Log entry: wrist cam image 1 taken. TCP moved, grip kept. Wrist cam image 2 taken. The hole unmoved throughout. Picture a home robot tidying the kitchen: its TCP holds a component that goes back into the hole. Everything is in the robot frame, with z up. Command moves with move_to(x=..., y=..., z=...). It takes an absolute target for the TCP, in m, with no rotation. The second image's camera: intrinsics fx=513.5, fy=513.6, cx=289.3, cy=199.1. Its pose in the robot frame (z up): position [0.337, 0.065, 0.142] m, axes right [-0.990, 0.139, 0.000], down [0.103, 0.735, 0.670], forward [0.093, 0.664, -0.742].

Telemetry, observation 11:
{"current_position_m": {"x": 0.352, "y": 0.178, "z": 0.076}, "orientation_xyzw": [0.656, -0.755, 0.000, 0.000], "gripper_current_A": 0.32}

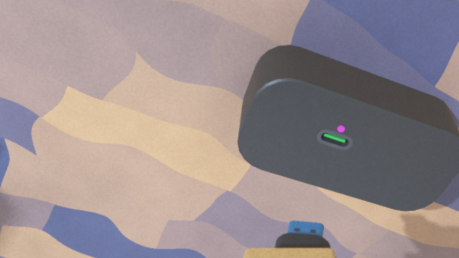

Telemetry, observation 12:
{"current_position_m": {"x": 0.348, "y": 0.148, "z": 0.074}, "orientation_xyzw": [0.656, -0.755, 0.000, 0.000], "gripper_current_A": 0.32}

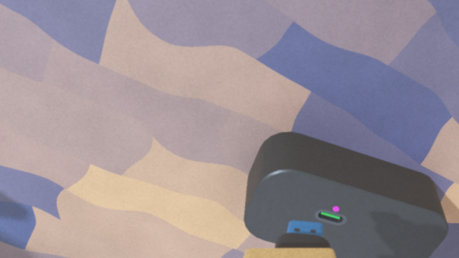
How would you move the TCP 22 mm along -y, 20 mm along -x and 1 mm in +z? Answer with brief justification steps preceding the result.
Now at {"x": 0.348, "y": 0.148, "z": 0.074}
Move by {"x": -0.020, "y": -0.022, "z": 0.001}
x: 0.348 - 0.020 = 0.328
y: 0.148 - 0.022 = 0.126
z: 0.074 + 0.001 = 0.075
Final answer: move_to(x=0.328, y=0.126, z=0.075)
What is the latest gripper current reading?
0.32 A
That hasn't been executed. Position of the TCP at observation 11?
{"x": 0.352, "y": 0.178, "z": 0.076}
